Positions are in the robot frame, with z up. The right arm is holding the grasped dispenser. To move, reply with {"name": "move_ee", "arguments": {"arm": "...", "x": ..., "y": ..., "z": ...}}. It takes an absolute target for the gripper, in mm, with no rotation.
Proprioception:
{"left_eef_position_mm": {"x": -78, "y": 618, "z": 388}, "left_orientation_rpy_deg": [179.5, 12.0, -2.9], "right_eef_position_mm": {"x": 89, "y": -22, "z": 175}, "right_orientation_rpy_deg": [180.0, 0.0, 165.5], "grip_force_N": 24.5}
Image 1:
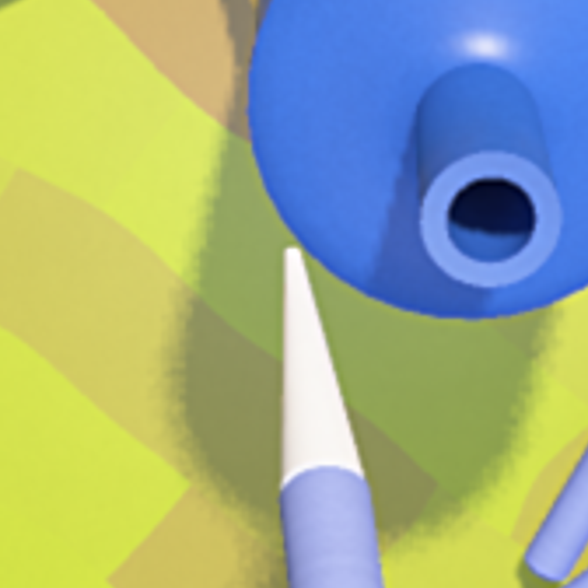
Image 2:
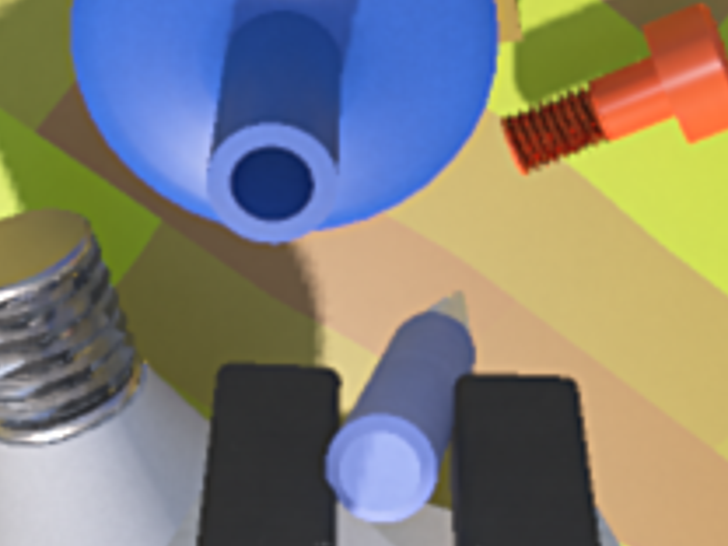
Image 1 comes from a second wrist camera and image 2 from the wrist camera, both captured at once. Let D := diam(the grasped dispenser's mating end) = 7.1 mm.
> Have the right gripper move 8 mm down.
{"name": "move_ee", "arguments": {"arm": "right", "x": 89, "y": -22, "z": 167}}
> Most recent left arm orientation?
[179.5, 12.0, -2.9]
